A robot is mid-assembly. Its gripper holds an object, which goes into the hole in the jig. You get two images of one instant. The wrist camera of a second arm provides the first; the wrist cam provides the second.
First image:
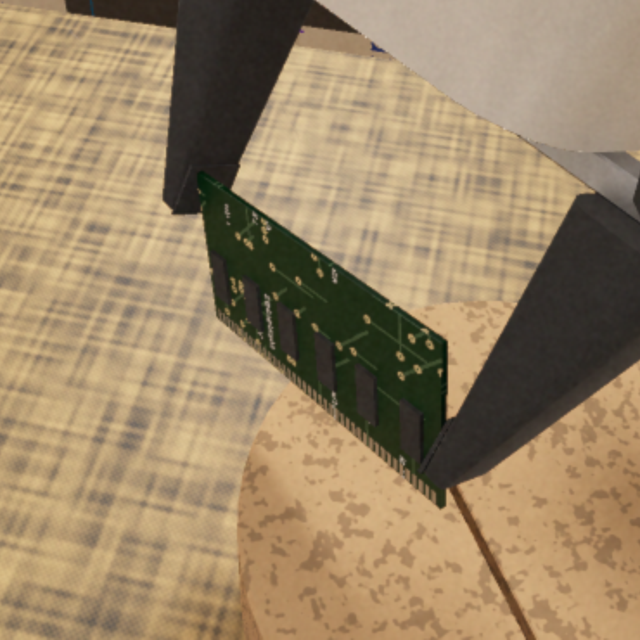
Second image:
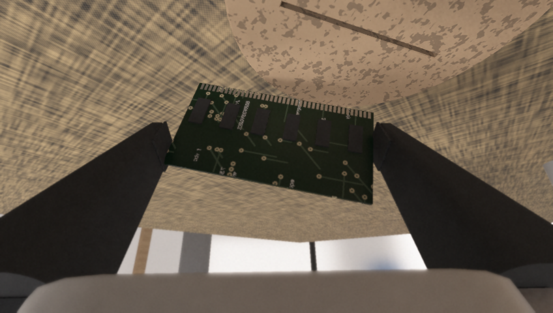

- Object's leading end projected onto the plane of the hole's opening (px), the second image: (283, 62)

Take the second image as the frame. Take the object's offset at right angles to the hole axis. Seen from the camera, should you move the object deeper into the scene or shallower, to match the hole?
Shallower

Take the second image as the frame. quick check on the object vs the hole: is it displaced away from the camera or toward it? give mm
away from the camera, 5 mm
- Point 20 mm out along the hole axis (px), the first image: (485, 482)
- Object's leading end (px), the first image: (318, 401)
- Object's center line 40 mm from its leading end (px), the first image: (307, 262)

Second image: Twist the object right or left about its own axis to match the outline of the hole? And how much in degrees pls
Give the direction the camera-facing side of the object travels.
Right, 17.6 degrees

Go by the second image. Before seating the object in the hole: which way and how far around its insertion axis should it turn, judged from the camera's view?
clockwise 17.6°
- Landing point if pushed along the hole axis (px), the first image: (315, 454)
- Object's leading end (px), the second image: (284, 98)

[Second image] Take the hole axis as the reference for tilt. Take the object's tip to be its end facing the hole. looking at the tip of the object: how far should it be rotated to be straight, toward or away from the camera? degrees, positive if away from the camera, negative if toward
-7.0°
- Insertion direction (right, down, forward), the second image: [-0.02, -0.91, 0.41]
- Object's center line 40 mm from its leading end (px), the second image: (267, 173)
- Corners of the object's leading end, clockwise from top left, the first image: (221, 321), (226, 319), (439, 501), (434, 504)
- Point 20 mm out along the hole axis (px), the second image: (376, 66)
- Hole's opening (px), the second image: (368, 33)
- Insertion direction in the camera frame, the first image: [0.00, 0.70, 0.71]
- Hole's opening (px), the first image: (474, 527)
